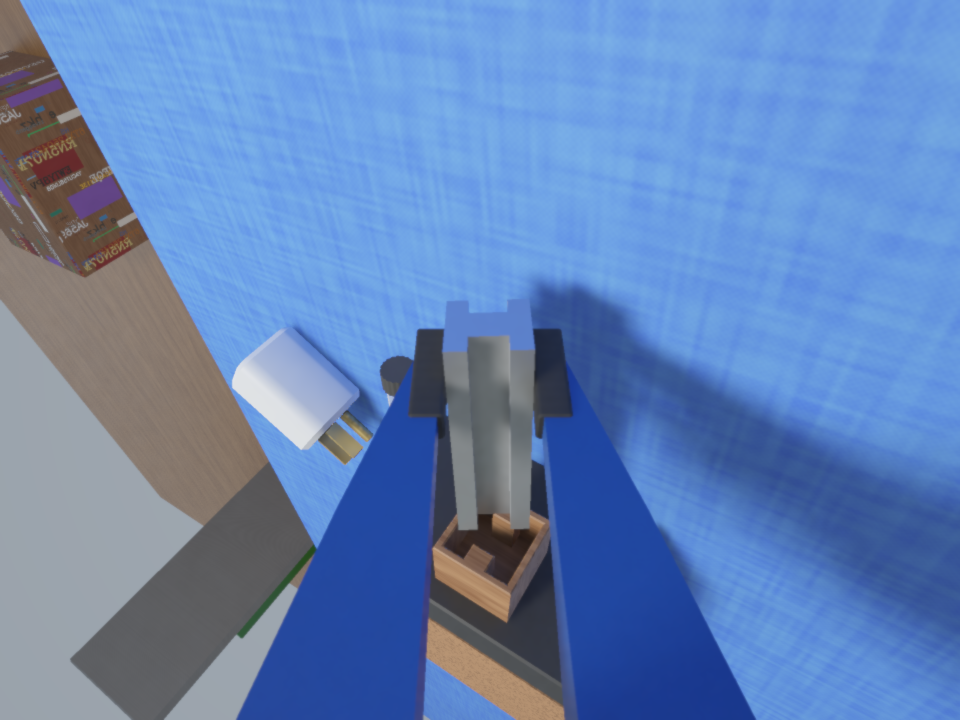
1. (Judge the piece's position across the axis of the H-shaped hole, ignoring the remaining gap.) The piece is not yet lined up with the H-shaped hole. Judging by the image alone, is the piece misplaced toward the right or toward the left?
Toward the left
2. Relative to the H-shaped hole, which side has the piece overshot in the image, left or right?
Left
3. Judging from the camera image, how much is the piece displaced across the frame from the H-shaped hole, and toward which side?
1 mm toward the left
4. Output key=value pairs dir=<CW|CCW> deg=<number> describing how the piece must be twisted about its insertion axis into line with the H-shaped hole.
dir=CW deg=31.6
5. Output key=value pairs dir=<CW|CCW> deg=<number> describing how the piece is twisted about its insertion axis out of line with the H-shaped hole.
dir=CCW deg=31.6
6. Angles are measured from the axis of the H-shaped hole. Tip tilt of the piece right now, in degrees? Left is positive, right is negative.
-3.3°
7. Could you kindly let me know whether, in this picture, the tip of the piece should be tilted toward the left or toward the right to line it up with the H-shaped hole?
The tip should be tilted toward the left.
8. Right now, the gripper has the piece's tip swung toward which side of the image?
Right
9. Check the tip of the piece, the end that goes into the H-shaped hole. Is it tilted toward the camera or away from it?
Toward the camera
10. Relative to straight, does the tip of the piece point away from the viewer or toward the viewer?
toward
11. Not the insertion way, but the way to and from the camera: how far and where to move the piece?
6 mm closer to the camera
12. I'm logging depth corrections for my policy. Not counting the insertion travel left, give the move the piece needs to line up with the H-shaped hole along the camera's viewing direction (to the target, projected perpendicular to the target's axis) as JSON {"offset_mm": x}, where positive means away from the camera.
{"offset_mm": -6}
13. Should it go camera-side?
Yes.
